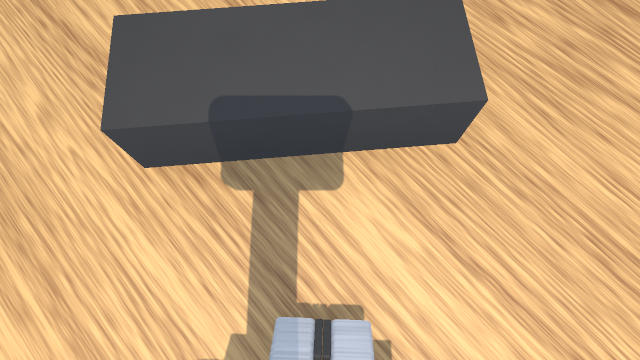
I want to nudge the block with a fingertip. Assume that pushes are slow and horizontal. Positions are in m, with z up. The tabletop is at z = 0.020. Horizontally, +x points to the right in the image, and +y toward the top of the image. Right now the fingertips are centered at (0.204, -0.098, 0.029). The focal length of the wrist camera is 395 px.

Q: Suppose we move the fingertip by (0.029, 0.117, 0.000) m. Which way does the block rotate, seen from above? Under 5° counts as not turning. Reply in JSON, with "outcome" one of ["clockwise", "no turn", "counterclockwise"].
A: {"outcome": "counterclockwise"}

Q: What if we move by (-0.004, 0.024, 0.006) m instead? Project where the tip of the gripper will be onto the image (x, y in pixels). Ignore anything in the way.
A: (310, 257)

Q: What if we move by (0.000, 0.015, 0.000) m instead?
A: (322, 284)

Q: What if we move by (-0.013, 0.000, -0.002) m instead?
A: (283, 333)
